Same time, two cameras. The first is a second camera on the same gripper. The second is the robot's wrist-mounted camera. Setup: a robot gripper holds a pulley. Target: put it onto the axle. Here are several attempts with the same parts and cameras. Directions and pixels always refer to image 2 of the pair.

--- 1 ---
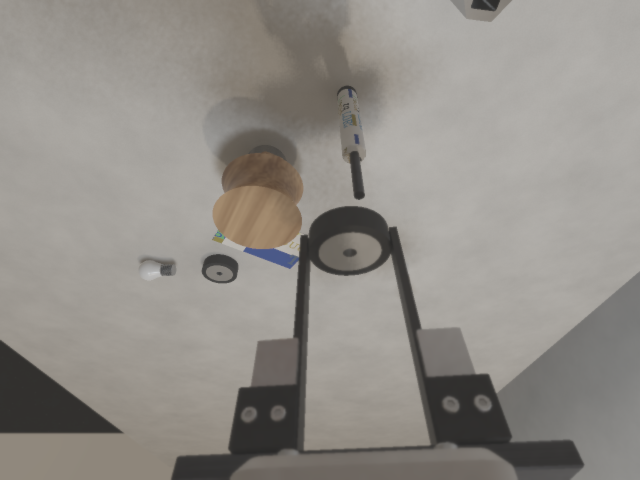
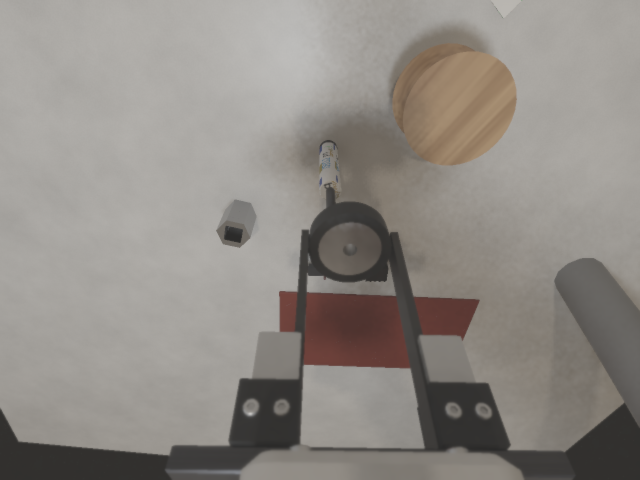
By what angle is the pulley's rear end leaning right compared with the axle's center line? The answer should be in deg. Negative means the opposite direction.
0
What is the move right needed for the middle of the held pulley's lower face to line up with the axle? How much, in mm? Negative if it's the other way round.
-7.3
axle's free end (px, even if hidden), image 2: (331, 221)

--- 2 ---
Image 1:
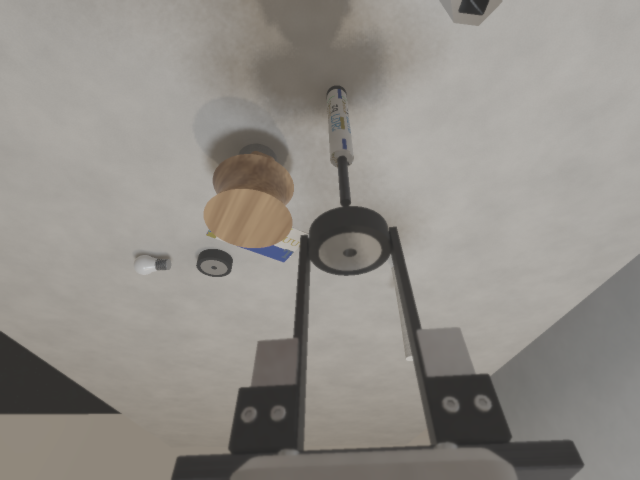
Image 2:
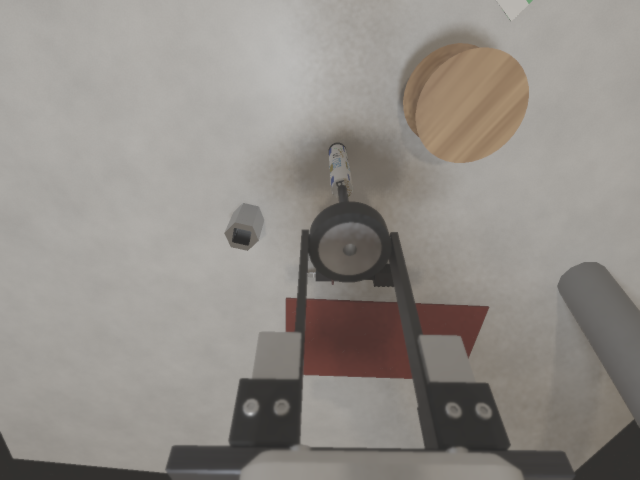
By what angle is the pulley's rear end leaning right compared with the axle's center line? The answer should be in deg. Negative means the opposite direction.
0
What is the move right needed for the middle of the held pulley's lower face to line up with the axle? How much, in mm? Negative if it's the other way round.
0.0
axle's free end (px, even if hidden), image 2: (345, 216)
